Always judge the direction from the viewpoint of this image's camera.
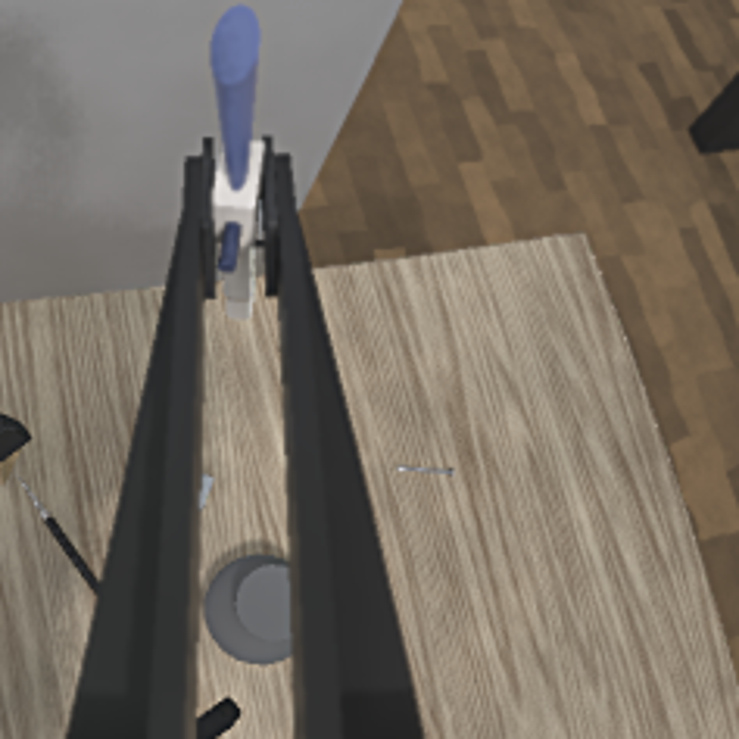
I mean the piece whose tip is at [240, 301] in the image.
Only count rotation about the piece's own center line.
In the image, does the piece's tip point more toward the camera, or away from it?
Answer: Away
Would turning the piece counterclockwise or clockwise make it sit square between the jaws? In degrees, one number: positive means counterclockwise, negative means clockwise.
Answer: 9
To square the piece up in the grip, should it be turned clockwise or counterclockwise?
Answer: Counterclockwise
